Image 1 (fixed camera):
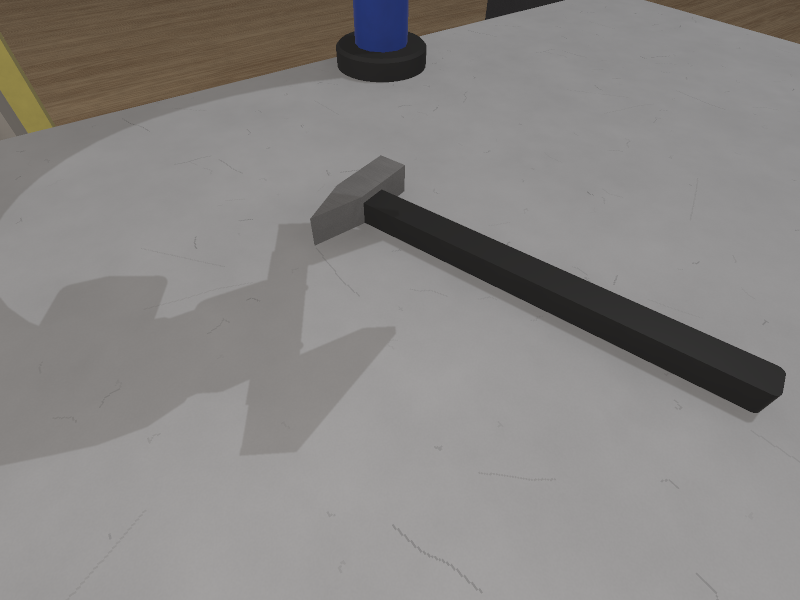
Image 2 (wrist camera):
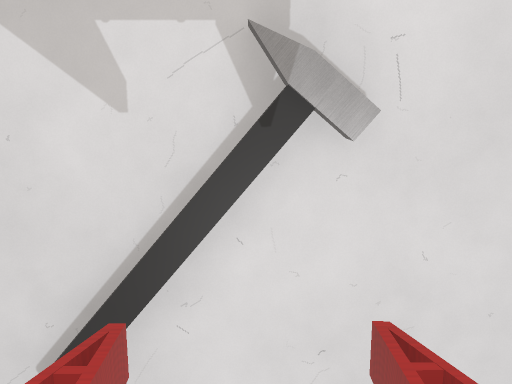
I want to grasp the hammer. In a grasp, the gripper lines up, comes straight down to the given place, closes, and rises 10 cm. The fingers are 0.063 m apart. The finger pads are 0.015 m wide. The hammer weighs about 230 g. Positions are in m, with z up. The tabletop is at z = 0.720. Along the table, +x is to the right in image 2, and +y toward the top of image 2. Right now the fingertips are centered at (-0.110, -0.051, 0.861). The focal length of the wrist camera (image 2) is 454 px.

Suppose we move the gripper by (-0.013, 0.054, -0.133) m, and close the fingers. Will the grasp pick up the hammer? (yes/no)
no

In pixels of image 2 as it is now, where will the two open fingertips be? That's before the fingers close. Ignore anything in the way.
(164, 119) and (284, 119)

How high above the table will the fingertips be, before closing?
0.008 m

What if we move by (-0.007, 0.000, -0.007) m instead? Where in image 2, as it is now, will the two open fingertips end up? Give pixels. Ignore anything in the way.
(108, 336) and (338, 334)

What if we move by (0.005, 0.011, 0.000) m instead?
(146, 310) and (394, 308)
